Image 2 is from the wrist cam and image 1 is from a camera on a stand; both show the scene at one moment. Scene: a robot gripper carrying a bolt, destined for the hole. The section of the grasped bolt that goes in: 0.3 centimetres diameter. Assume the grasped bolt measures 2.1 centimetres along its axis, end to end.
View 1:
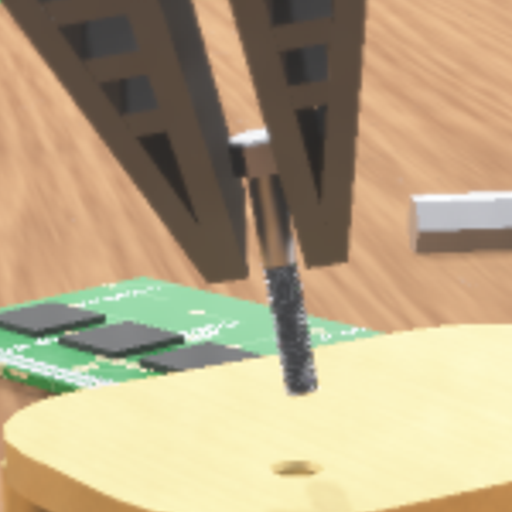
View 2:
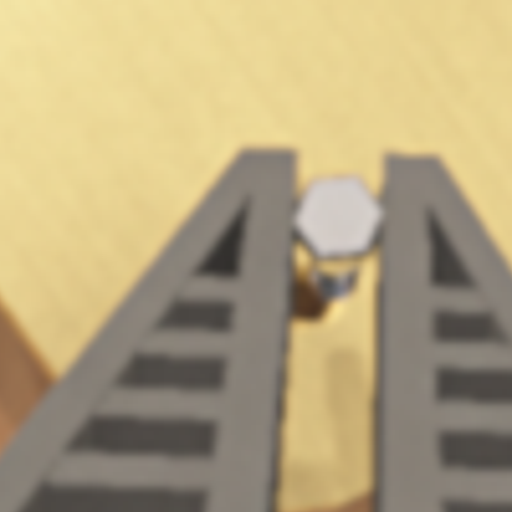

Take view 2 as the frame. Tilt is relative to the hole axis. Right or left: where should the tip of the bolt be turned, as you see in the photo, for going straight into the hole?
left

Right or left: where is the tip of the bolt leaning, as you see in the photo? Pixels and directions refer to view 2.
right
